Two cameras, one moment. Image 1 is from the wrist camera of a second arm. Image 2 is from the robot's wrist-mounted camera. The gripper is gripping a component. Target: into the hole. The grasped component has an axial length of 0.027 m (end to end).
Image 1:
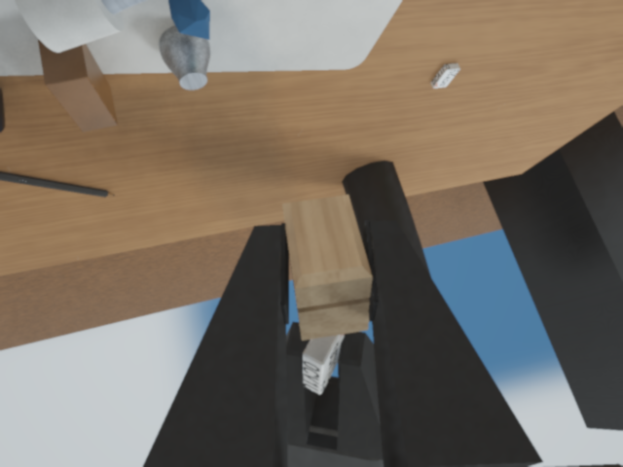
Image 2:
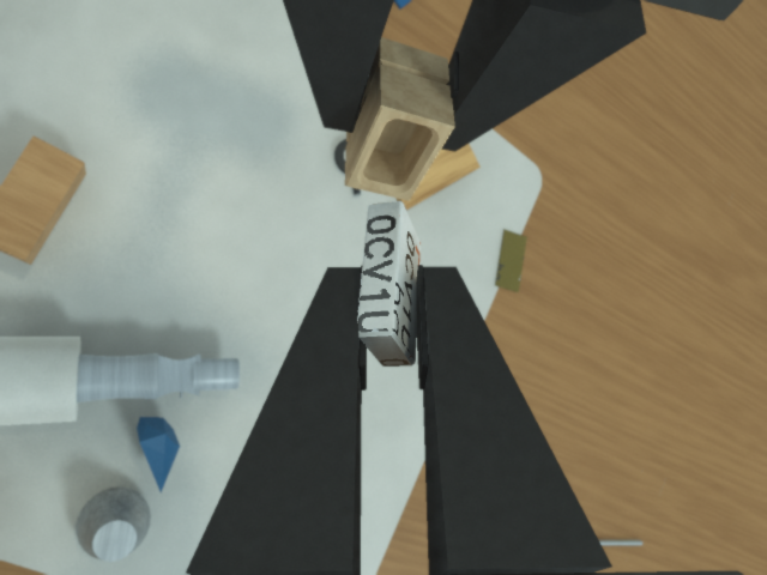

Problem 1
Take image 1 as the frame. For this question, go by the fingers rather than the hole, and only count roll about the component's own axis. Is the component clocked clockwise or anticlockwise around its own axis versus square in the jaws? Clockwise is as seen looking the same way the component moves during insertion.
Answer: Anticlockwise

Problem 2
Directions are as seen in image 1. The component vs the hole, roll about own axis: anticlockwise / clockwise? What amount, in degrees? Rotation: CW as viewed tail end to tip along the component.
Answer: 36 degrees anticlockwise

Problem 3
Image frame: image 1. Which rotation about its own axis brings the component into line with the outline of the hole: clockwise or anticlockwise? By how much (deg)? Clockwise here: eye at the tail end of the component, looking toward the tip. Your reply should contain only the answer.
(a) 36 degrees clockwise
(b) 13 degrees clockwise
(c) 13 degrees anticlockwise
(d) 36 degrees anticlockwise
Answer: a

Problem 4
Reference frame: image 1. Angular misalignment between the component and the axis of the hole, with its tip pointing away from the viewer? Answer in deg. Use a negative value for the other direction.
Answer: -5

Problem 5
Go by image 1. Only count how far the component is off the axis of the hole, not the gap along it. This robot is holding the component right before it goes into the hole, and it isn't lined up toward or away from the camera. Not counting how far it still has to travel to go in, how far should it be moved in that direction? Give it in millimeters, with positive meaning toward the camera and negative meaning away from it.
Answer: -1.8 mm
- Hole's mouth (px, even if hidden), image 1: (326, 293)
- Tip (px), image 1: (325, 336)
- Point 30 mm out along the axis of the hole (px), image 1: (329, 348)
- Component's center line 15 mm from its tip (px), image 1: (323, 356)
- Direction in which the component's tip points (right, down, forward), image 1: [0.02, -0.60, -0.80]
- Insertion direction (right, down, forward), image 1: [-0.04, -0.66, -0.75]
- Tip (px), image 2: (395, 223)
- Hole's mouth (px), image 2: (396, 159)
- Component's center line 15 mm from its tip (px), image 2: (391, 291)
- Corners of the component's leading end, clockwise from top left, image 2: (371, 204), (400, 200), (418, 241), (391, 244)
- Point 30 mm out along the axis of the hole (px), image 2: (399, 274)
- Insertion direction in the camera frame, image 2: [-0.01, -0.85, 0.52]
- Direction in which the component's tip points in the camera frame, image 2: [0.06, -0.88, 0.46]
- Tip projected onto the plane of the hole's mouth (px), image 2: (393, 152)
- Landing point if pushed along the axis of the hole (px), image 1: (322, 299)

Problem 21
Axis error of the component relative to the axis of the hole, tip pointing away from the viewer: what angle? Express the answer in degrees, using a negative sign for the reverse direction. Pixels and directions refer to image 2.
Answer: -4
